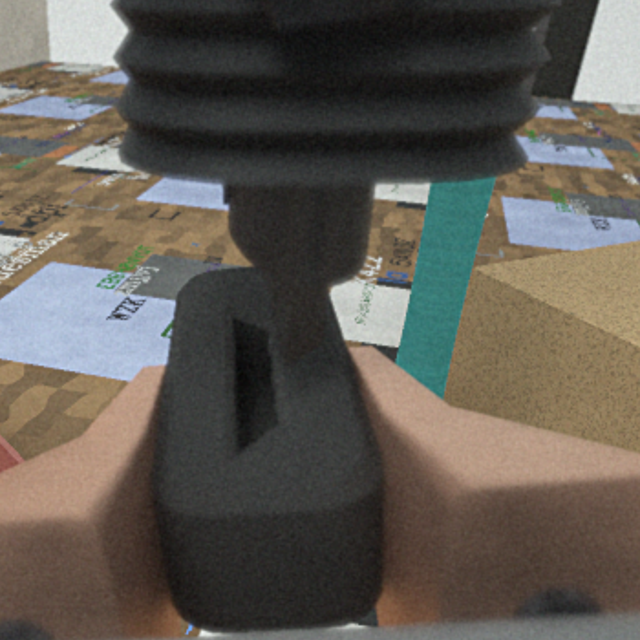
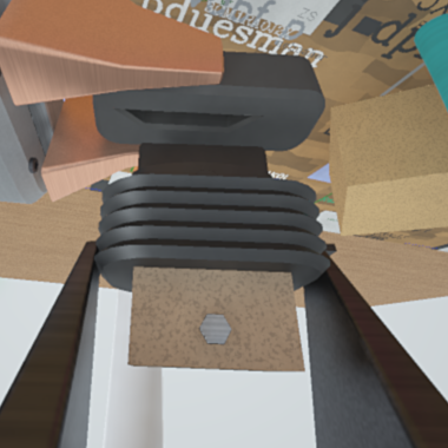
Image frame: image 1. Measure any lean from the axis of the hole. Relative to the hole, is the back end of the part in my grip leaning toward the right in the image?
Yes

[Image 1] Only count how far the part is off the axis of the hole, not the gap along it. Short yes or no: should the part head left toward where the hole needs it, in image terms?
Yes

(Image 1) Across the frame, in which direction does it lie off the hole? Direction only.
right

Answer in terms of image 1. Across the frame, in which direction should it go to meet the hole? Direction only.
left

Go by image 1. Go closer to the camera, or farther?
Closer.

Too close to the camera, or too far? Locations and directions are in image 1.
Too far.

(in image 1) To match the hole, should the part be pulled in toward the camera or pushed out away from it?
Pulled in

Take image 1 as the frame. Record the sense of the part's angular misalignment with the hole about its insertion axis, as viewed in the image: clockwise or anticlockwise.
anticlockwise

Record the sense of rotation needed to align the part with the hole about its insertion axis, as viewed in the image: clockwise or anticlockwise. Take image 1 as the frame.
clockwise

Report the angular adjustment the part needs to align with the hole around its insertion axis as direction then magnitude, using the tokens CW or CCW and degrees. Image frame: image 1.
CW 2
